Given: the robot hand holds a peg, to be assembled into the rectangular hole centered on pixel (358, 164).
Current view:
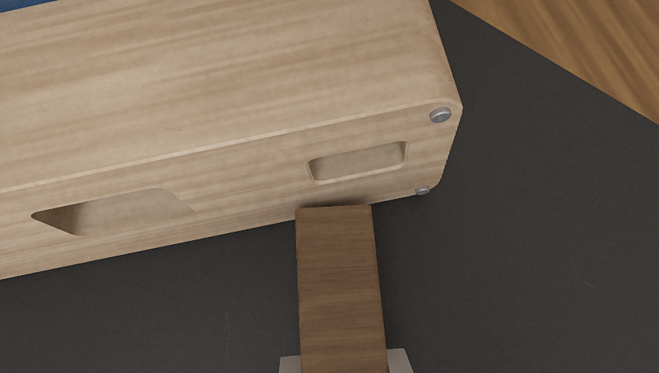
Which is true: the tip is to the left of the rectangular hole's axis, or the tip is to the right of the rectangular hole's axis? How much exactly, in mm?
left, 9 mm
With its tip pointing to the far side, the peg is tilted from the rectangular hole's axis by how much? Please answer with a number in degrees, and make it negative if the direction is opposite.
1
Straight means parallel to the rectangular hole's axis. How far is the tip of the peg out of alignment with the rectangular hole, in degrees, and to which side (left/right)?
6 degrees, right
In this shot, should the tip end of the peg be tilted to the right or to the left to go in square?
It should be tilted to the left.
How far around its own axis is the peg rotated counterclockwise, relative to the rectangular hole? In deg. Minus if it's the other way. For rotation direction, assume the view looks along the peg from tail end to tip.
-8
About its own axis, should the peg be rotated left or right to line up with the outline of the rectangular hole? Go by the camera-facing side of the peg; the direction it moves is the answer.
left
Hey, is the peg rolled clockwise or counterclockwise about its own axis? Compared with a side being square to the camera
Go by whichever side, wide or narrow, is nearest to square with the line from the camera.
clockwise
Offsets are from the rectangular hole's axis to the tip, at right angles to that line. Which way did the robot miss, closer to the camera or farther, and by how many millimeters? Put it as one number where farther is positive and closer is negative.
+24 mm
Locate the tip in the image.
(332, 214)
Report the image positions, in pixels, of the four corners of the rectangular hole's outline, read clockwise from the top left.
(306, 161), (407, 140), (404, 166), (315, 184)
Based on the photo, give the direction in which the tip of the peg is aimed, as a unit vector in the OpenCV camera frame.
[-0.07, -0.92, 0.38]
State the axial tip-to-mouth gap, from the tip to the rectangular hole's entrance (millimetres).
4 mm
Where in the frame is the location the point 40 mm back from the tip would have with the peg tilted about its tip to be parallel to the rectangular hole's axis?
(360, 359)
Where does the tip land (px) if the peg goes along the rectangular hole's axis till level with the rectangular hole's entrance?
(330, 202)
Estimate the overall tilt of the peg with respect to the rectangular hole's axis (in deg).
6°
